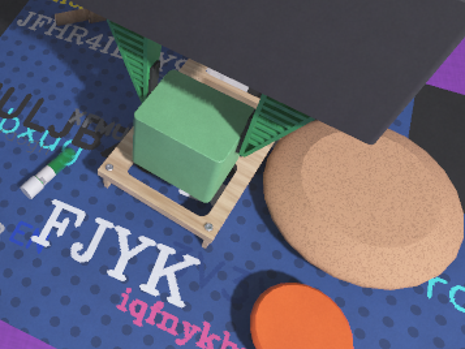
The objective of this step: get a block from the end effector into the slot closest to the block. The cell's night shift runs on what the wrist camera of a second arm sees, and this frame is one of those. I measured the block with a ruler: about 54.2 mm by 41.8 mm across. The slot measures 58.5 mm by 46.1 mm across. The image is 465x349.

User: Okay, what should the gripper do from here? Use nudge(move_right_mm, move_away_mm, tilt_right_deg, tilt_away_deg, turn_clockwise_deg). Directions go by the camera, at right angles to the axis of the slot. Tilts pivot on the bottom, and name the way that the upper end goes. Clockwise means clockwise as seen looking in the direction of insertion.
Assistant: nudge(-0.5, -1.1, 1, 0, 0)
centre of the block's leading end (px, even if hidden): (185, 157)
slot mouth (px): (182, 168)
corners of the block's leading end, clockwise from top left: (165, 116), (239, 155), (207, 204), (130, 160)
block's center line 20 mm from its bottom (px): (189, 139)
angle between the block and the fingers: 1°
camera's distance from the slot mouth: 31.3 cm
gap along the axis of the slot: 11.2 mm
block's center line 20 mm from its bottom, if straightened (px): (189, 139)
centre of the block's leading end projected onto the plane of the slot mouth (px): (183, 166)
